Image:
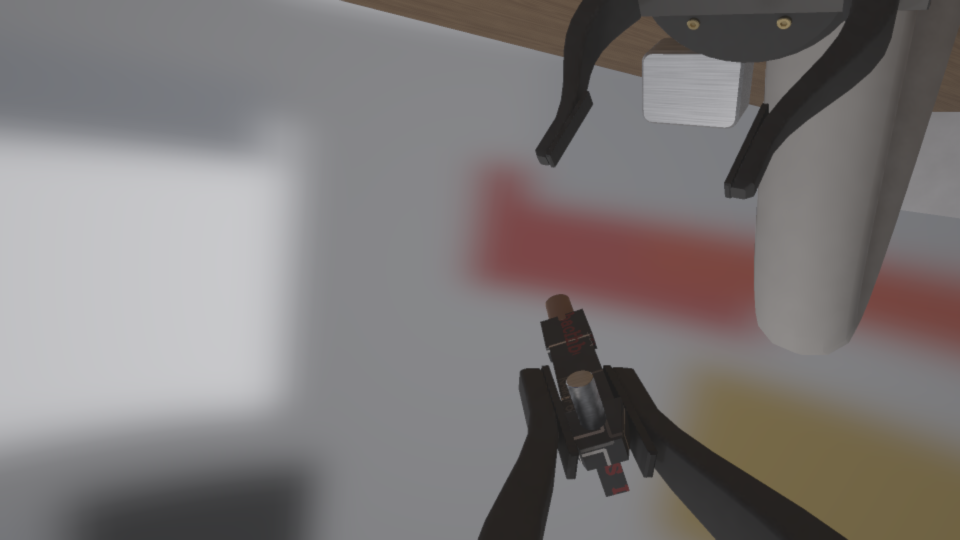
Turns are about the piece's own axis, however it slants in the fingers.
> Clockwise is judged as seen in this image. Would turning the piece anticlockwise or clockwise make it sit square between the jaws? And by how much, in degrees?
21° clockwise

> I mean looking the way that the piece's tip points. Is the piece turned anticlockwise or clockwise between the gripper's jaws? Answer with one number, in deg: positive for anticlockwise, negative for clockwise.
21

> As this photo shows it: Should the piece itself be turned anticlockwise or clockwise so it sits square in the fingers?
clockwise

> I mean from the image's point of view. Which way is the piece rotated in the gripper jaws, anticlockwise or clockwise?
anticlockwise

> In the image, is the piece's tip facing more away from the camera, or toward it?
away
